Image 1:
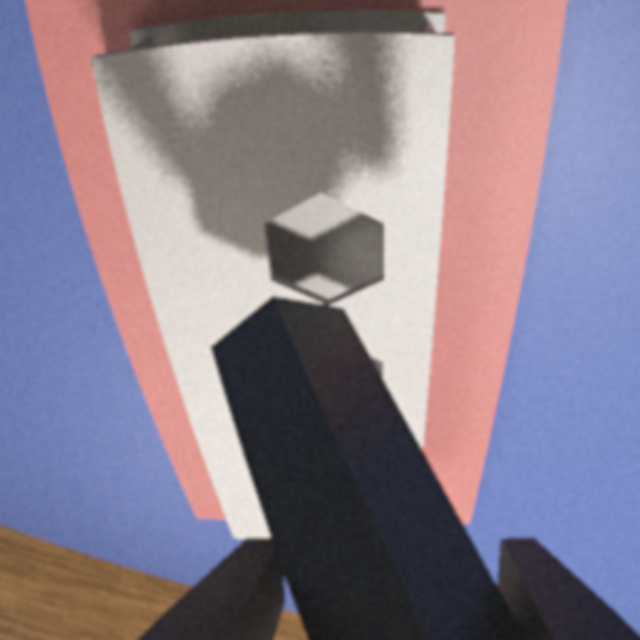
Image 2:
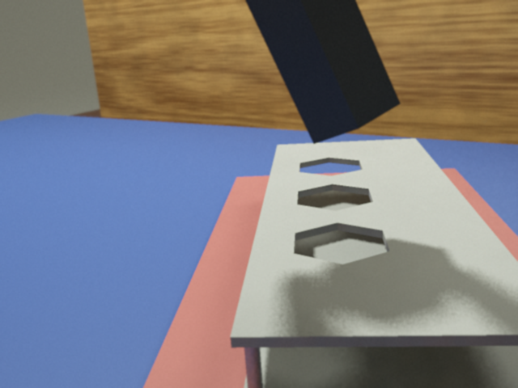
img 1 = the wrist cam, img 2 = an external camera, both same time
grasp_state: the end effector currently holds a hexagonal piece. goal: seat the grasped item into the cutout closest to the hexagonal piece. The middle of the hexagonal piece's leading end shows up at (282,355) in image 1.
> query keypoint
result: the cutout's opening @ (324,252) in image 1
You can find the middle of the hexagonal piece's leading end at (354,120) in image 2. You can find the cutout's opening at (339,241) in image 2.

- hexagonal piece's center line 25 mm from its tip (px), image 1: (313,428)
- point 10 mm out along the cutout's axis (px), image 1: (322,271)
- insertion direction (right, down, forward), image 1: [0.00, -0.76, 0.66]
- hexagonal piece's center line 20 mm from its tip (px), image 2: (332,71)
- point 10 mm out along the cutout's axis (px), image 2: (339,218)
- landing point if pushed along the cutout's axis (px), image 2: (356,244)
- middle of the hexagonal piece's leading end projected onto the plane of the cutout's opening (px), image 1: (304,244)

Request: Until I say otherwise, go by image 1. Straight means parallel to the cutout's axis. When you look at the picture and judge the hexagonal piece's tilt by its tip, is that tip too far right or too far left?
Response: The tip is too far left.

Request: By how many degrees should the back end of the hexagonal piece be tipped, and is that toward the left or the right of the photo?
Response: 23°, toward the left.

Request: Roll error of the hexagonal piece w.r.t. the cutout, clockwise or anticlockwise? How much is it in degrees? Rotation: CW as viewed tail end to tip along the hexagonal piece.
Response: 1° anticlockwise
